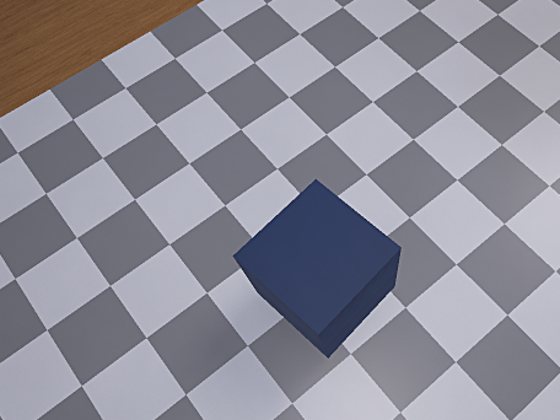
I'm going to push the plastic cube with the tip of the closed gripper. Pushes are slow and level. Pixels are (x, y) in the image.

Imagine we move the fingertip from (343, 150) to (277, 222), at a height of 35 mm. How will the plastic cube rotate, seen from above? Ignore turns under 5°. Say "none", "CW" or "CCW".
CCW
